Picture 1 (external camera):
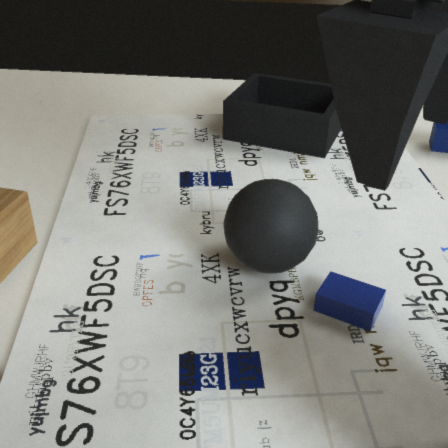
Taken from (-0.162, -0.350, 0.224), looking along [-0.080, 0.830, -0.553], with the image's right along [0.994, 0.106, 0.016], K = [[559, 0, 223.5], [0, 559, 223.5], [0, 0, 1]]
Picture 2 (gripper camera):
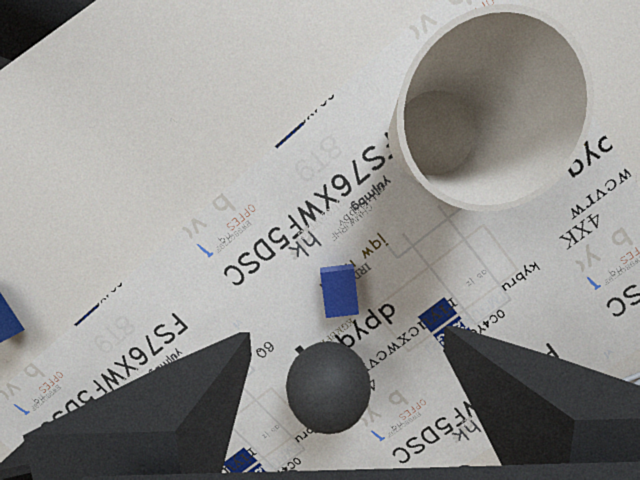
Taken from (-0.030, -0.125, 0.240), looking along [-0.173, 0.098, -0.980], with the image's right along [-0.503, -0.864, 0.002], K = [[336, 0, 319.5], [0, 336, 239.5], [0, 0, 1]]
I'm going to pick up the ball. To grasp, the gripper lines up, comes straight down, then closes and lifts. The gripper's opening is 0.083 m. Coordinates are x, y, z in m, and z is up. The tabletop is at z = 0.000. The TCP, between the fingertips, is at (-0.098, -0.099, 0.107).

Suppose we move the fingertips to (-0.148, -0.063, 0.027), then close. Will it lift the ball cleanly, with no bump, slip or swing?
Yes.

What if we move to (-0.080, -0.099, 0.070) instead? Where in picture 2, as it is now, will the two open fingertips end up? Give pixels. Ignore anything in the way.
(245, 281) and (402, 276)

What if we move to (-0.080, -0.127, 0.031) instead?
(296, 240) and (427, 236)

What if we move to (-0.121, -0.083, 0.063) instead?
(264, 350) and (408, 345)
